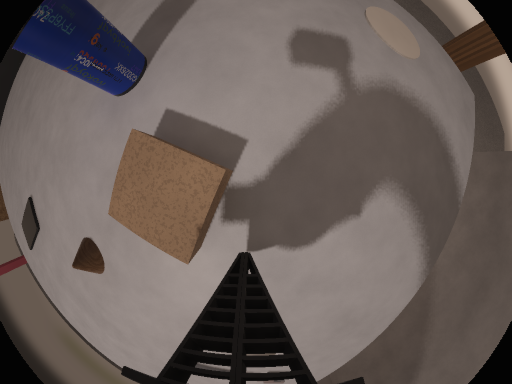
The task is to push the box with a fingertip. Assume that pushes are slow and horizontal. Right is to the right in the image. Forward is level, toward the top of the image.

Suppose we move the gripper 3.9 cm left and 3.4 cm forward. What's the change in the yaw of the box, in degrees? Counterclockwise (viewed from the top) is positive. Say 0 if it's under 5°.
0

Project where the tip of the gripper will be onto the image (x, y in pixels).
(190, 213)

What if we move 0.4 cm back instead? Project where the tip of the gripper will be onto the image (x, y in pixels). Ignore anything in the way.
(245, 264)

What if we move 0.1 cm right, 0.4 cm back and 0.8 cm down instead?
(247, 259)
